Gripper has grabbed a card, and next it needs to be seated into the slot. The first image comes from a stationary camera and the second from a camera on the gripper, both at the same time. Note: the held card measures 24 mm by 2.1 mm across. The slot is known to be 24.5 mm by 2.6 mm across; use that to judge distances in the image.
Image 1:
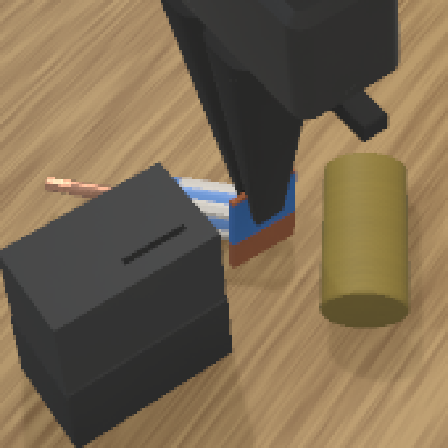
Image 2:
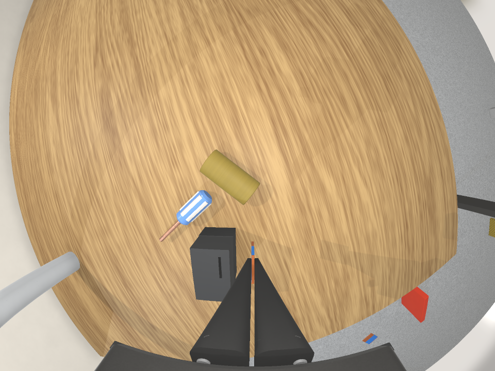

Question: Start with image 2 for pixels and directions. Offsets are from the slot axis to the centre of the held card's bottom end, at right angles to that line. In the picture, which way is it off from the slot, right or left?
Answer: right

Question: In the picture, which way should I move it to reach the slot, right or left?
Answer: left

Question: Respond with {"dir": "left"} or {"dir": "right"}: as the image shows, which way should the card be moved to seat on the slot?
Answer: {"dir": "left"}

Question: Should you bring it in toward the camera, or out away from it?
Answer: Out away from it

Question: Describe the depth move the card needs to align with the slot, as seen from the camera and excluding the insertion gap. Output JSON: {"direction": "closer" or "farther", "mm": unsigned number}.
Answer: {"direction": "farther", "mm": 27.9}

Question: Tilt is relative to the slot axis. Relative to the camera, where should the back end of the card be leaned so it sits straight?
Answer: Away from the camera

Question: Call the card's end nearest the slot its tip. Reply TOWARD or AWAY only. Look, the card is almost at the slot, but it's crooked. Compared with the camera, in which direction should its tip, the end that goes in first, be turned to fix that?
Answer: TOWARD

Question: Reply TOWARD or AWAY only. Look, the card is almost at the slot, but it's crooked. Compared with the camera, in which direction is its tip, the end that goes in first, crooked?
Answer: AWAY
